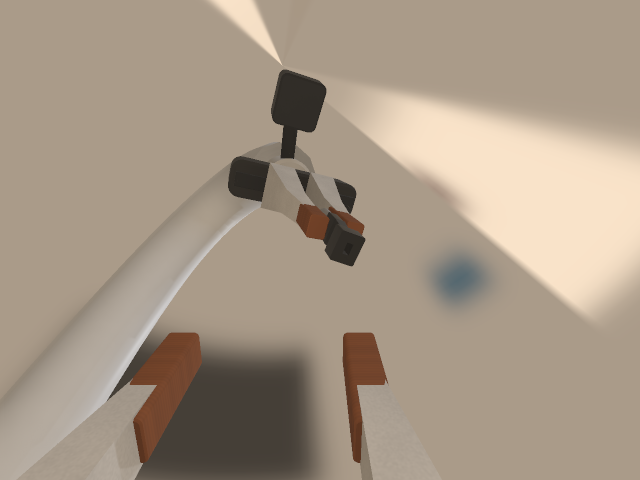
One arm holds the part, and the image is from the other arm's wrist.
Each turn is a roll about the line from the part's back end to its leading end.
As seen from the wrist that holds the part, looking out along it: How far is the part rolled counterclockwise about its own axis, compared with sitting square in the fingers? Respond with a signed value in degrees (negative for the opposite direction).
9
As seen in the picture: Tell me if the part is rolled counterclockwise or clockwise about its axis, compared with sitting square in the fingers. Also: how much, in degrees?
9° clockwise
